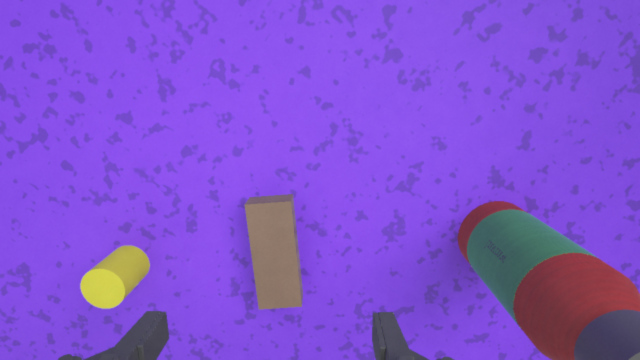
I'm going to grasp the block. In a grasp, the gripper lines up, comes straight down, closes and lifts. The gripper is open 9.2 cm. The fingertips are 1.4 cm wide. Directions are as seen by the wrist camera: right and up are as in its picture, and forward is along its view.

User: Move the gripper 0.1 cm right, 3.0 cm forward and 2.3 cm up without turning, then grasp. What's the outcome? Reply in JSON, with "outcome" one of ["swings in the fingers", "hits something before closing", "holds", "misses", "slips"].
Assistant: {"outcome": "misses"}

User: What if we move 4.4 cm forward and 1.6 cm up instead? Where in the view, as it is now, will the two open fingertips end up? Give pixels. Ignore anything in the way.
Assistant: (199, 266) and (361, 267)

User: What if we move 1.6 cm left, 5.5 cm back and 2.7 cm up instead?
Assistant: (47, 303) and (345, 304)

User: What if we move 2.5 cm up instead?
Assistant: (168, 269) and (372, 270)
